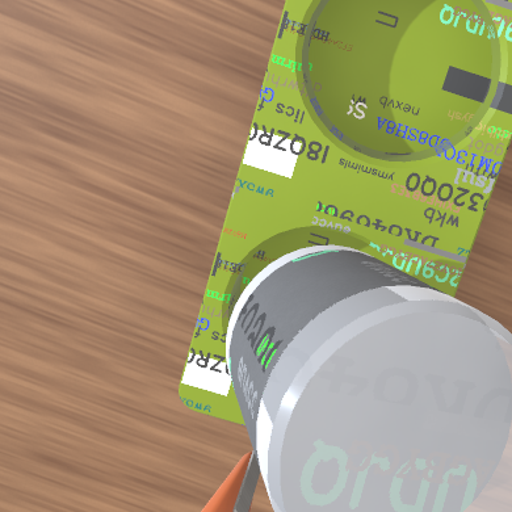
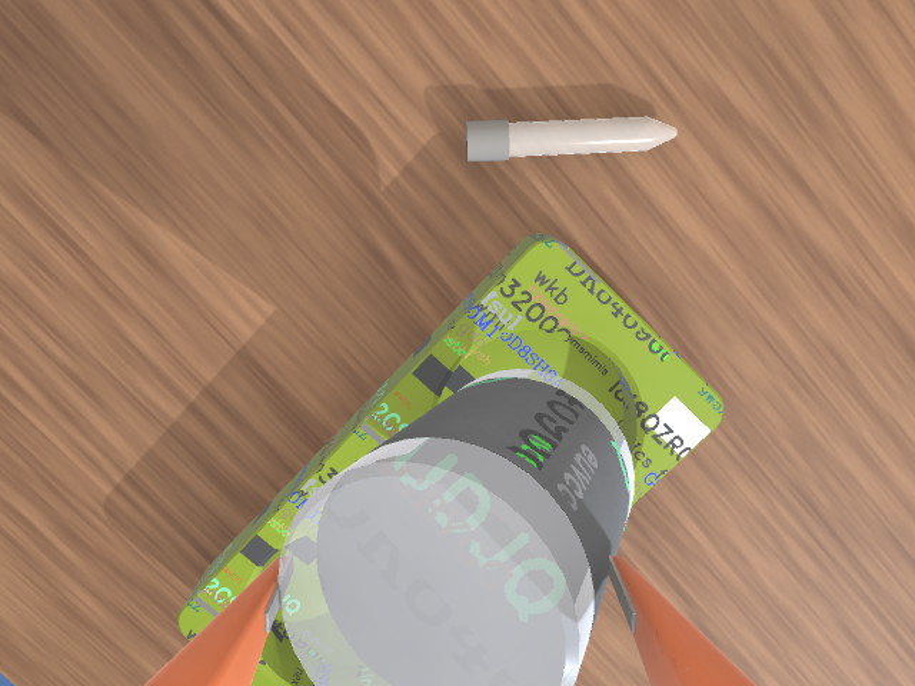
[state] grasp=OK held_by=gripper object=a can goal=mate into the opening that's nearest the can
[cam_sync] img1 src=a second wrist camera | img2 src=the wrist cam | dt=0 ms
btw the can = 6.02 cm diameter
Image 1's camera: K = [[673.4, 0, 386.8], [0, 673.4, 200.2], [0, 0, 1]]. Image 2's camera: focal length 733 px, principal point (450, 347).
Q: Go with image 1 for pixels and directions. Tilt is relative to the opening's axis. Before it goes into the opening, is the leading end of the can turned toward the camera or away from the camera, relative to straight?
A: away
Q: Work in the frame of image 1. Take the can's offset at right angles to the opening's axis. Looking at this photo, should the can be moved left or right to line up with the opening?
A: It should be moved left.
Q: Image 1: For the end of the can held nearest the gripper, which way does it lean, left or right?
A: right
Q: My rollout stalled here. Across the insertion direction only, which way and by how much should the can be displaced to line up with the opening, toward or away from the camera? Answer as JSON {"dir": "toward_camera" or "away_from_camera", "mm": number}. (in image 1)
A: {"dir": "away_from_camera", "mm": 5.6}
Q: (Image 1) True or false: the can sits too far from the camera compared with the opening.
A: False
